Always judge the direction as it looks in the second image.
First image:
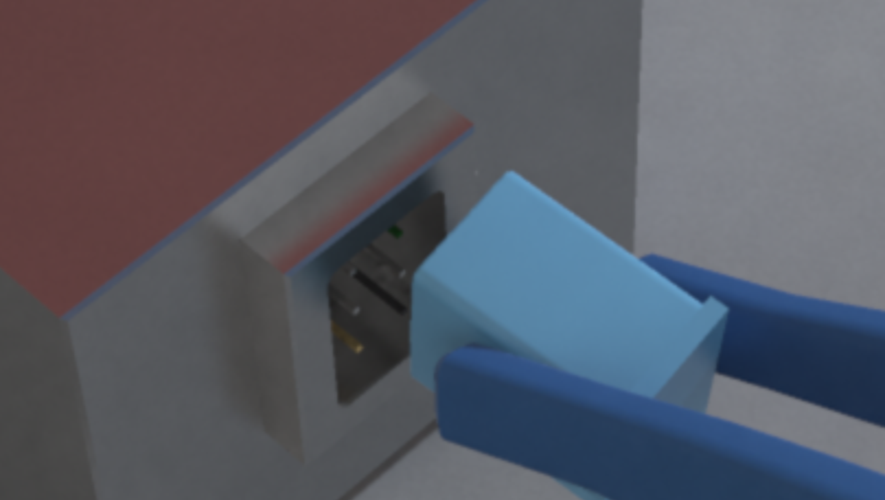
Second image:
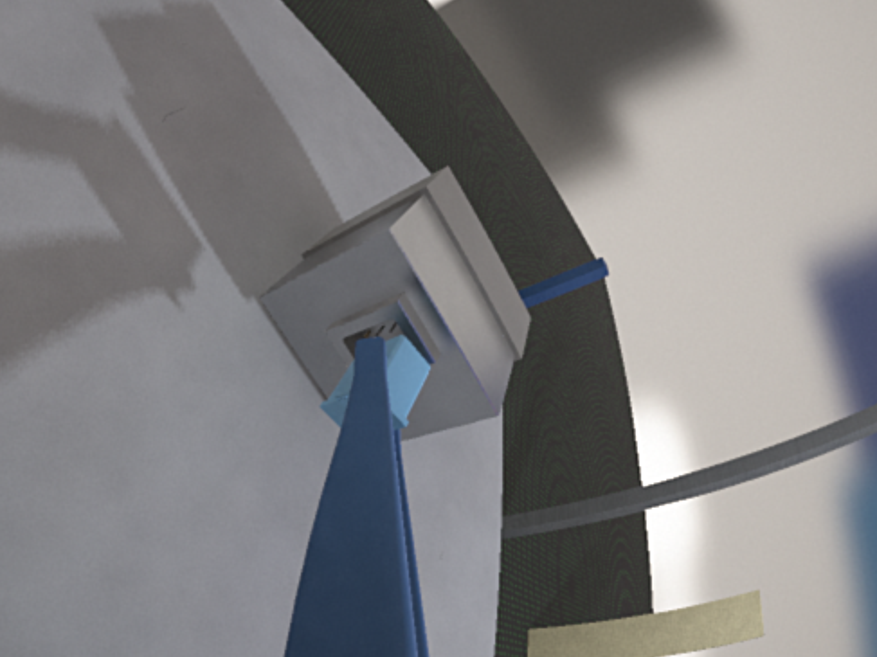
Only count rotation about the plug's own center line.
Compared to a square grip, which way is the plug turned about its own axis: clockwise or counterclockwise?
Counterclockwise
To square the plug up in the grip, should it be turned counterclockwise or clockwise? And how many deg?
28° clockwise
